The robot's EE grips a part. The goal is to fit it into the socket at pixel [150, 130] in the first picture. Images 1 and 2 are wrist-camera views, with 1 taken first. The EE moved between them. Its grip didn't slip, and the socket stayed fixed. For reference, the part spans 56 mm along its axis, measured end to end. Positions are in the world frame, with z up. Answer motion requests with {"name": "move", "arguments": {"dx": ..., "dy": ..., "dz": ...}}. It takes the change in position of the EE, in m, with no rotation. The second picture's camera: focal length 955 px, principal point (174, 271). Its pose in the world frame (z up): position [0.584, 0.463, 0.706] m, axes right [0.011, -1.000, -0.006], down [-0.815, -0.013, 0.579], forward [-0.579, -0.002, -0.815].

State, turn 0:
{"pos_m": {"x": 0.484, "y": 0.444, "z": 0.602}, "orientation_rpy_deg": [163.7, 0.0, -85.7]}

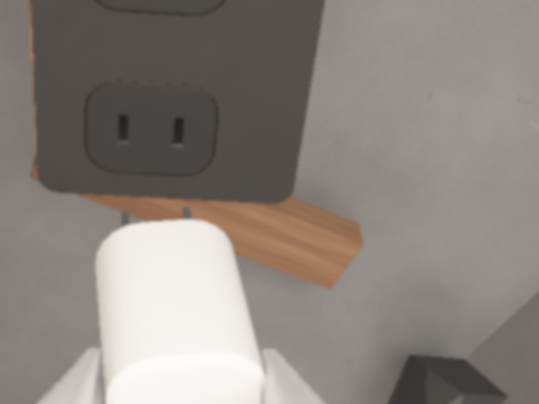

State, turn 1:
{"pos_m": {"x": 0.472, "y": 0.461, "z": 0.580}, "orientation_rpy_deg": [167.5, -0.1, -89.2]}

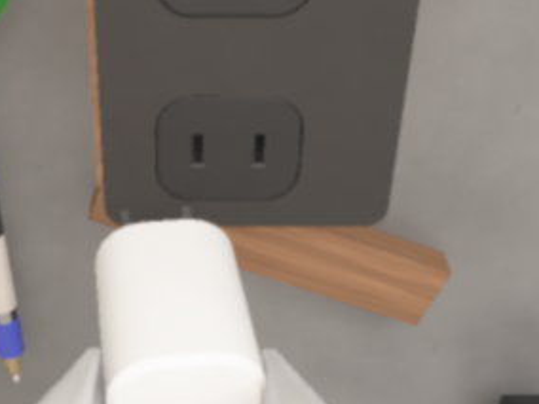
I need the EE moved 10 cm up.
{"name": "move", "arguments": {"dx": 0.000, "dy": 0.000, "dz": 0.100}}
